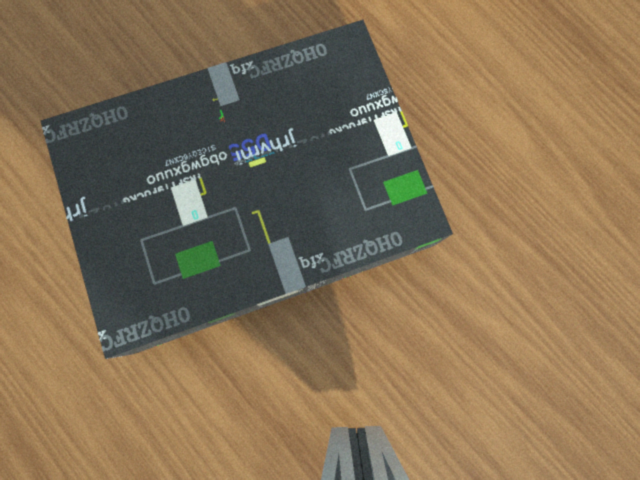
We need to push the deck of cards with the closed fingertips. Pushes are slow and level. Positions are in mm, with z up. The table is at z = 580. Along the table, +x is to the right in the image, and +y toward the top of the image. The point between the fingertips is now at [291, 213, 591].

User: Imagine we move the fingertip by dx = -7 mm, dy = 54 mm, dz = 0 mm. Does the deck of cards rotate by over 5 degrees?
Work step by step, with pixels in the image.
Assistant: The push goes from [355, 437] to [326, 213].
In the image, it goes mostly up.
The center of mass is at [248, 186].
The push's line passes right of the center of mass.
Pushing up, right of the center of mass, turns it counterclockwise.
Answer: Yes
